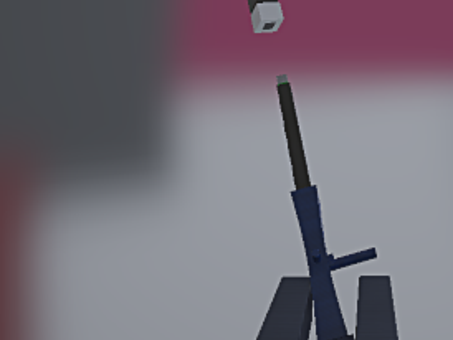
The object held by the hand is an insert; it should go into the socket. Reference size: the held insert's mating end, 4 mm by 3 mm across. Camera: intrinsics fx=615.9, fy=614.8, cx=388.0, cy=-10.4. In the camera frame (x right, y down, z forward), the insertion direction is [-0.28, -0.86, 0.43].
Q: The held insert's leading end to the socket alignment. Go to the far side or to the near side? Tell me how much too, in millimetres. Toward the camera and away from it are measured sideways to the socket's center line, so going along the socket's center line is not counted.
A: Near side, 3.1 mm

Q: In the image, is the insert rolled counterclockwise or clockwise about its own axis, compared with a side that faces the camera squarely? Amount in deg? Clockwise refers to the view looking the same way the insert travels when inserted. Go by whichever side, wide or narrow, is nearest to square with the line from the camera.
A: Hard to tell from this view: somewhere between 27.0° clockwise and 27.0° counterclockwise. A closer look or another angle would help.

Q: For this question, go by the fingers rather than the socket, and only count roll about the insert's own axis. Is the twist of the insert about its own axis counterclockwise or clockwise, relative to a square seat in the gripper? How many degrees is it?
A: Hard to tell from this view: probably between 21.0° clockwise and 33.0° counterclockwise. A closer look or another angle would help.

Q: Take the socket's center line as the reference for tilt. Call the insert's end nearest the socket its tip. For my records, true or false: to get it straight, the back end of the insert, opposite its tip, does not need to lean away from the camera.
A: False

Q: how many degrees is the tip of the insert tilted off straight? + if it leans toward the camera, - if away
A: -21.1°

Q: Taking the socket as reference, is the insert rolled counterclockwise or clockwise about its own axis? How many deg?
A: Hard to tell from this view: somewhere between 10.0° counterclockwise and 63.0° counterclockwise. A closer look or another angle would help.
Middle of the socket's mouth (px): [268, 26]
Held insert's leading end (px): [282, 79]
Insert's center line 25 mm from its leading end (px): [296, 151]

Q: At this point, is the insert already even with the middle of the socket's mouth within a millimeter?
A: No
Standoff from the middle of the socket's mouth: 15.9 mm
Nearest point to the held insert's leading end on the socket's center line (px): [280, 75]
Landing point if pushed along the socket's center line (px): [271, 30]
